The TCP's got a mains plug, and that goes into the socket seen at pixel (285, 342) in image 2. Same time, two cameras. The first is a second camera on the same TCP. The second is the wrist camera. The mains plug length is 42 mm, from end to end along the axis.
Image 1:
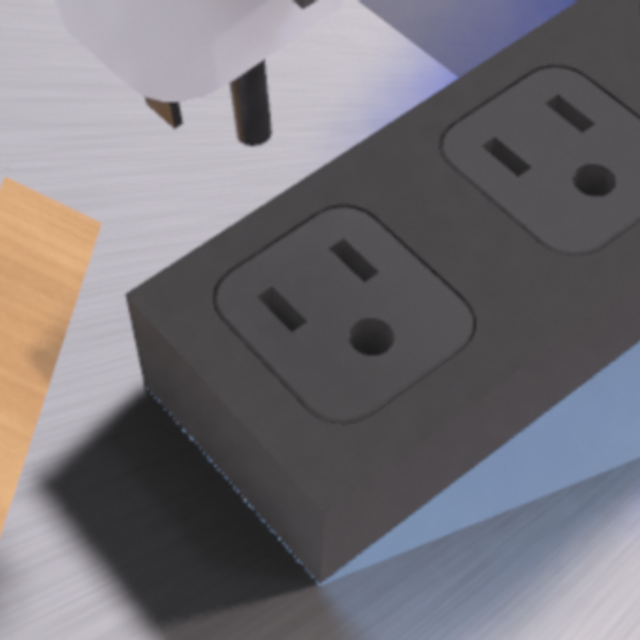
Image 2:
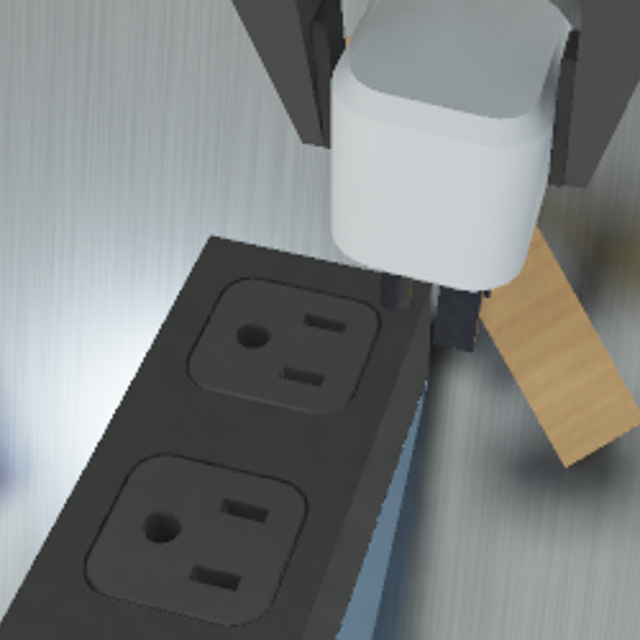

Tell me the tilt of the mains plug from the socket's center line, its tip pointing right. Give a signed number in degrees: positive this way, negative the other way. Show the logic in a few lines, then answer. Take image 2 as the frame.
Tip at [430, 311]
30 mm back along its center line: [450, 135]
If it were straight, that would be at [437, 139]
The difference has a component of 12.7 px right
At about 7.6 px/mm, that's 12.7 / 7.6 = 1.7 mm
Its rear end leans asin(1.7 / 30) = 3° that way, so its tip points left
Answer: -3
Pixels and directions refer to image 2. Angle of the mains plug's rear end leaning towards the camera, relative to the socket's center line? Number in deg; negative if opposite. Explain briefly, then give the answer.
If it were straight, the mains plug would be seen about 46° from end-on
It's seen about 48° from end-on
Its rear end leans 48 - 46 = 2° farther from the camera, so its tip points closer to the camera
Answer: -2
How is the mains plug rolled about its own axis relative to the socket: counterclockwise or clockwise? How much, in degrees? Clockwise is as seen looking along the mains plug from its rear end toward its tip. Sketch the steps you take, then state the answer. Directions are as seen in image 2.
Across its tip, its midline runs from [380, 299] to [481, 323]
Matched to the socket, that would run from [380, 298] to [481, 324]
So it's rolled about 1° counterclockwise
Answer: counterclockwise, 1°
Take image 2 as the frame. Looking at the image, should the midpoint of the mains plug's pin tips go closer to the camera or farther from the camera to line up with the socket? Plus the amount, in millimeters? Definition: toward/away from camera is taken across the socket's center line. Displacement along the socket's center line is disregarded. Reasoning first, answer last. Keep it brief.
Image 2: tip at [430, 311], socket at [285, 342]
Image 1: tip at [226, 111], socket at [342, 308]
Let g be the gap along the axis, d the offset away from image 2's camera, and s the offset to the right in image 2
s ≈ 24.1 mm
In image 2 it looks 2.5 mm out along the axis: 0.7 g + 0.71 d - 0.07 s = 2.5
In image 1 it looks 24.8 mm out along the axis: 0.57 g - 0.73 d + 0.38 s = 24.8
Solving: g = 15.5 mm, d = -9.4 mm
Answer: farther, 9.4 mm
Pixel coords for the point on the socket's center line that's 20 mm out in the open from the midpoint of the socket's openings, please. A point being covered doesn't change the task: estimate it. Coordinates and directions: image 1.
[350, 212]
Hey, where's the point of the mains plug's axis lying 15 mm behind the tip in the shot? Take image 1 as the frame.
[213, 21]
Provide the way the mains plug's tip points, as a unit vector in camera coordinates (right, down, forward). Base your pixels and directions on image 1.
[0.11, 0.47, 0.88]
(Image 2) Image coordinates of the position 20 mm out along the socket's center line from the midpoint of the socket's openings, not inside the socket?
[272, 249]
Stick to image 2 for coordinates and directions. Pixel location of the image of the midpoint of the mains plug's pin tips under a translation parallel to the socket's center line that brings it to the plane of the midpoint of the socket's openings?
[428, 379]
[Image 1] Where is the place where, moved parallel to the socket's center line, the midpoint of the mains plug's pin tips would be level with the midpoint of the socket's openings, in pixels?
[231, 189]
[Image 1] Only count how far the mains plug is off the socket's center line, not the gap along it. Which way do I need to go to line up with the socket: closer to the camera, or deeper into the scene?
Closer to the camera.
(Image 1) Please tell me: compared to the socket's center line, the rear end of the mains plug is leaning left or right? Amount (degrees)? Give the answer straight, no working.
left, 4°
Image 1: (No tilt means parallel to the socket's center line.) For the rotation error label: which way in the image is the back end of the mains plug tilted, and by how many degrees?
Left, 4°
